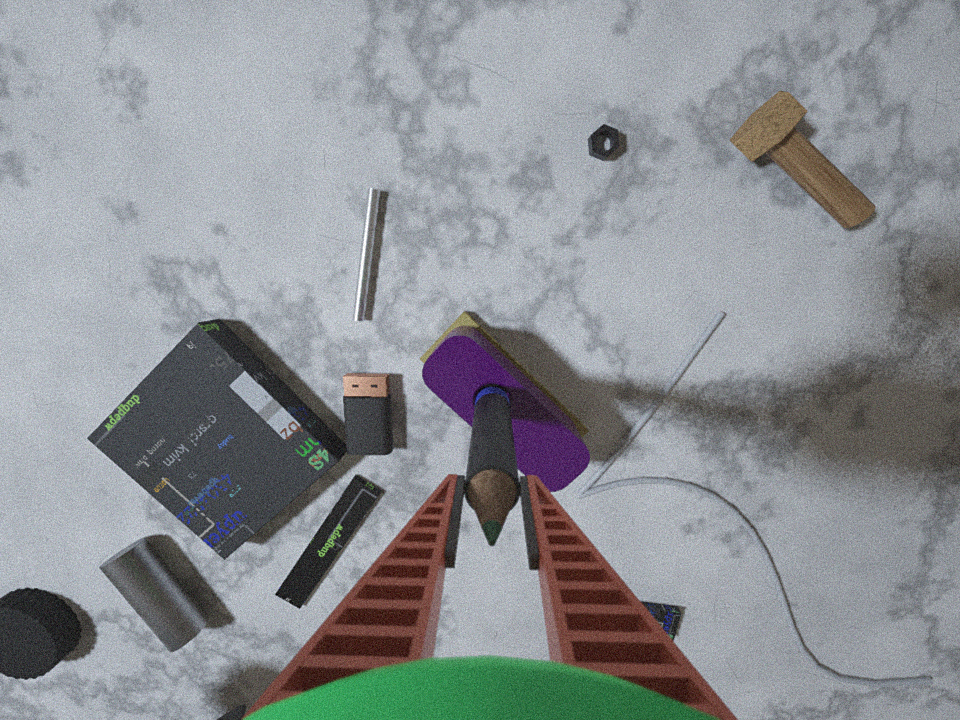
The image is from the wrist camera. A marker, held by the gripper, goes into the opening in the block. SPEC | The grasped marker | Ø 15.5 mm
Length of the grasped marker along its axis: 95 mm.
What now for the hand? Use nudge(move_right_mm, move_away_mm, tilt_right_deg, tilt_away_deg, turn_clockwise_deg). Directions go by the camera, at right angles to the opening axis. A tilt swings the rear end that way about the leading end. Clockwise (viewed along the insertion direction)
nudge(0.1, 0.1, 0, 0, 0)

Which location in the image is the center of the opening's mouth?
(492,401)

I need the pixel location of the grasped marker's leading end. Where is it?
(492,402)

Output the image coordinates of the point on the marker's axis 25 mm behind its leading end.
(492,423)

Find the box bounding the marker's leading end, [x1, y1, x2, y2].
[477, 388, 506, 416]

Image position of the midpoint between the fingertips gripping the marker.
(492,481)

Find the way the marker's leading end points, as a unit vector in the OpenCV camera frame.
[0.03, -0.23, 0.97]

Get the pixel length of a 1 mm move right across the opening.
2.2

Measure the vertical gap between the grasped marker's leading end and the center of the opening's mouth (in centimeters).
0.25 cm

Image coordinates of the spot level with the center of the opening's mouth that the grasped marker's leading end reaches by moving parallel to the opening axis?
(492,400)
